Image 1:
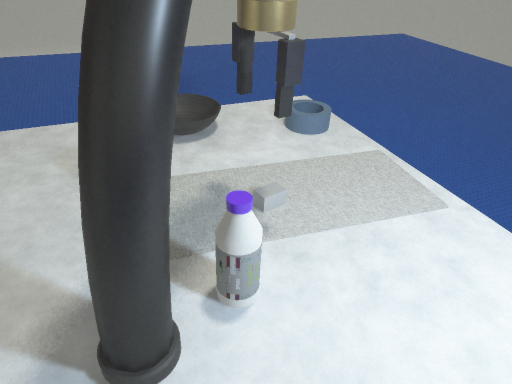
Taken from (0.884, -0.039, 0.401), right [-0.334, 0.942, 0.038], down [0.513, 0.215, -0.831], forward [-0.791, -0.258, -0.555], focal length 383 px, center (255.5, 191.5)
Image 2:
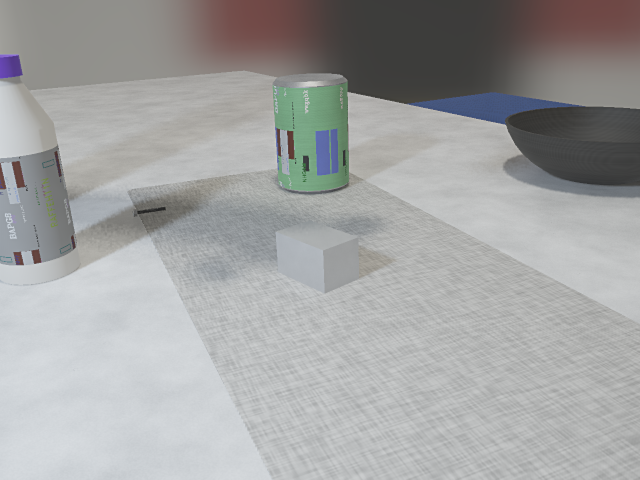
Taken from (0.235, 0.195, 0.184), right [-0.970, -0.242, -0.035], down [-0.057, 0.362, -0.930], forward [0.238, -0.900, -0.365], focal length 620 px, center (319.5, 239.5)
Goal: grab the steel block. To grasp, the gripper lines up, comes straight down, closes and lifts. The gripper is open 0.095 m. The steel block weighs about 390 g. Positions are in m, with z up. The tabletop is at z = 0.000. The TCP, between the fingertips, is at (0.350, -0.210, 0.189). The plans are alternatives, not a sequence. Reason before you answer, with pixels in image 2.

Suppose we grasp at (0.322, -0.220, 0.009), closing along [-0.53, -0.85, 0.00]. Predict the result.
Open fingertips: (302, 268) and (391, 231)
Their height above the table: 0.009 m
Way in: a finger hits the steel block at (311, 244).
Answer: A finger hits the steel block on the way in.

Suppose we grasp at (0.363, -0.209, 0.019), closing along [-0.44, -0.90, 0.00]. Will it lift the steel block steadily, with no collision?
Open fingertips: (245, 260) and (332, 221)
Their height above the table: 0.019 m
Way in: clear.
The fingers overlap it by 0.013 m from their tips.
Width at the pads: 0.033 m
Once gripped, the pads press on it about 5° from head-on.
Weight: about 390 g
Center of mass: (317, 255), 0.023 m horizontally from the middle of where it's gripped
The pads can hold that.
Answer: Yes

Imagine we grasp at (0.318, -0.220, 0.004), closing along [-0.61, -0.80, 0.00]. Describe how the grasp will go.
Open fingertips: (303, 274) and (400, 239)
Their height above the table: 0.004 m
Way in: a finger hits the steel block at (311, 242).
Answer: A finger hits the steel block on the way in.

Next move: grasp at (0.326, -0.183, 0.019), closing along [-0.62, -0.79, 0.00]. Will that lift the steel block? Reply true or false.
Open fingertips: (275, 275) and (384, 238)
Their height above the table: 0.019 m
Way in: clear.
The fingers overlap it by 0.012 m from their tips.
Width at the pads: 0.033 m
Once gripped, the pads press on it head-on.
Weight: about 390 g
Center of mass: (317, 255), 0.017 m horizontally from the middle of where it's gripped
The pads can hold that.
Answer: true

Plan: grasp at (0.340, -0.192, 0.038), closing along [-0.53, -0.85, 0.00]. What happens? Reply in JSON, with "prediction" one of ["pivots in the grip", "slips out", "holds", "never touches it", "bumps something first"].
Open fingertips: (261, 242) and (361, 206)
Their height above the table: 0.038 m
Way in: clear.
Between the pads: nothing. They close 0.007 m short of it.
Answer: {"prediction": "never touches it"}

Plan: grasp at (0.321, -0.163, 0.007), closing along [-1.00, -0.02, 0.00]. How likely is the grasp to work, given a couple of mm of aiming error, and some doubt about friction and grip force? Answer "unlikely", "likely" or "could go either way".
Open fingertips: (265, 281) and (406, 290)
Their height above the table: 0.007 m
Way in: clear.
The fingers overlap it by 0.025 m from their tips.
They only catch its edge, so the first finger pushes it aside.
Answer: unlikely

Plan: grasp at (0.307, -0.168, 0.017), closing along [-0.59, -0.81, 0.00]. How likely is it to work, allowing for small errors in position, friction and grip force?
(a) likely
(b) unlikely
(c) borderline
Open fingertips: (299, 291) and (406, 249)
Their height above the table: 0.017 m
Way in: clear.
Between the pads: nothing. They close 0.003 m to the side of it.
Answer: b
